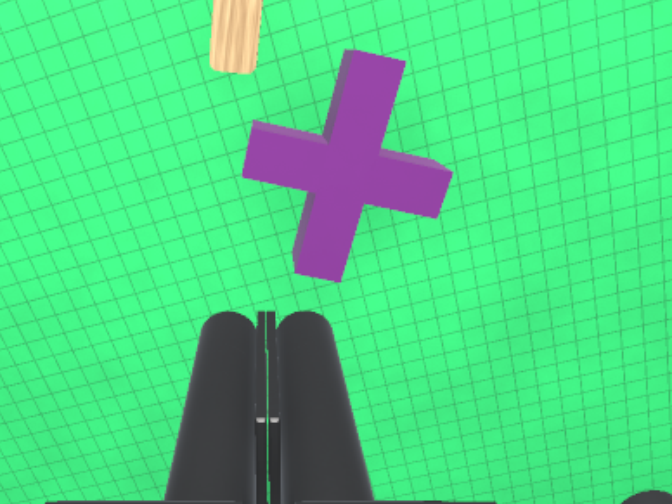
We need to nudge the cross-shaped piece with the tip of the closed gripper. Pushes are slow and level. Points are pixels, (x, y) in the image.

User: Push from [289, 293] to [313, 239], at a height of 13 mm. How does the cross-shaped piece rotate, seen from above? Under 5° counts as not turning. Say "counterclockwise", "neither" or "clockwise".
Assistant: neither
